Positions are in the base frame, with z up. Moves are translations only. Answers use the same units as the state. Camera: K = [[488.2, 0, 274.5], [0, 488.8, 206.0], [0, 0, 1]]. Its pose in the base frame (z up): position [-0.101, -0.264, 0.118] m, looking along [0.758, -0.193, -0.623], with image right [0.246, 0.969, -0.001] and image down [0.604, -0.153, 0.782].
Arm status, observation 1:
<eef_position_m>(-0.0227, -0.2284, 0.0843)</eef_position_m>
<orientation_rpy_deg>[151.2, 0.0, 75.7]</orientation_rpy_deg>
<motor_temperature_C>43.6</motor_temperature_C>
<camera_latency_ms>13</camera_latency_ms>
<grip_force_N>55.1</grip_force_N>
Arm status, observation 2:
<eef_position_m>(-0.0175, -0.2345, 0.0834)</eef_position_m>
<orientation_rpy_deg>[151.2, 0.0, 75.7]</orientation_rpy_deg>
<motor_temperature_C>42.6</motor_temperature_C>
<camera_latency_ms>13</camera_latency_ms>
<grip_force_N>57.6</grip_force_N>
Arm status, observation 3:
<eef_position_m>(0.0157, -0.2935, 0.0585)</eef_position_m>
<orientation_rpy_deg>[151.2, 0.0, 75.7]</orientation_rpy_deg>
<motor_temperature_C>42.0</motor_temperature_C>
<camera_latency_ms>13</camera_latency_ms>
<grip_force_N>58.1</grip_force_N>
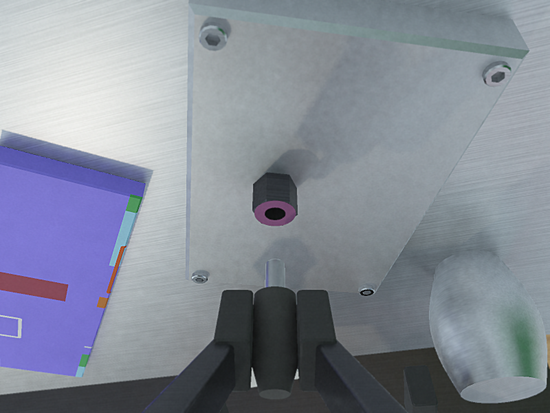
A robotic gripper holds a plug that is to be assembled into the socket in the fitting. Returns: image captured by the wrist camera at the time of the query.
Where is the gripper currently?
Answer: (0.0157, -0.2935, 0.0585)
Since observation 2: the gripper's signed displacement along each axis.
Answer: (0.0332, -0.0590, -0.0249)
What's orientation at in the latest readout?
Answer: [151.2, 0.0, 75.7]
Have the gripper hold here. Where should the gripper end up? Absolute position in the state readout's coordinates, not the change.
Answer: (0.0157, -0.2935, 0.0585)
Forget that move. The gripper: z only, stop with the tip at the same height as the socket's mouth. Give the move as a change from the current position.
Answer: (0.0000, 0.0000, -0.0082)
